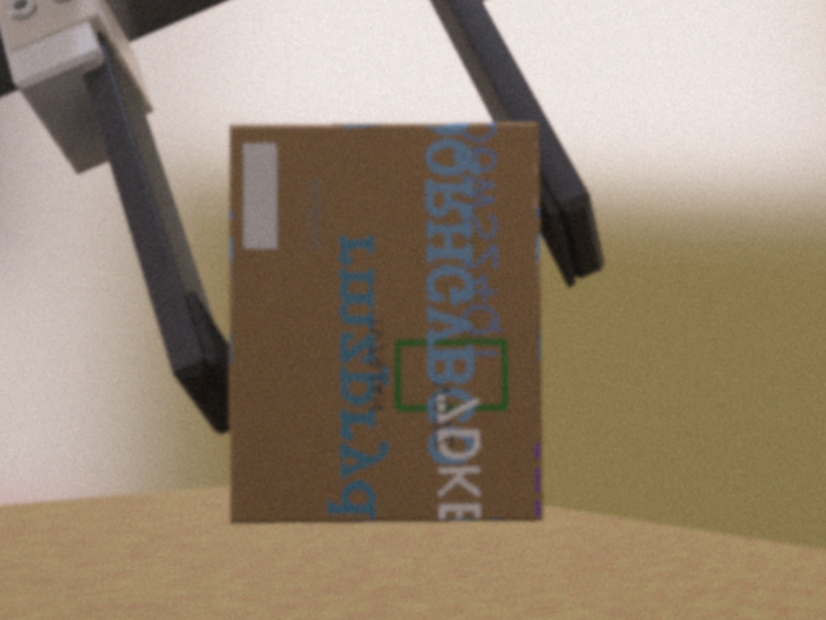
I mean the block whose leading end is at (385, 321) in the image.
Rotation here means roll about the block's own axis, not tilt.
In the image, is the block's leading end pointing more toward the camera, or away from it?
Toward
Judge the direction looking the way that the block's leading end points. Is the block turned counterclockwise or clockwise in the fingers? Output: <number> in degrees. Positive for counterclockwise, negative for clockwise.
23
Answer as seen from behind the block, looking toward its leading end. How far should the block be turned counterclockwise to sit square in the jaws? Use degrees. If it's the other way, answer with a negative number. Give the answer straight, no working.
-23
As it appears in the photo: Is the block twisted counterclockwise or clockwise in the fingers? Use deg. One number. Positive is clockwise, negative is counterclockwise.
23
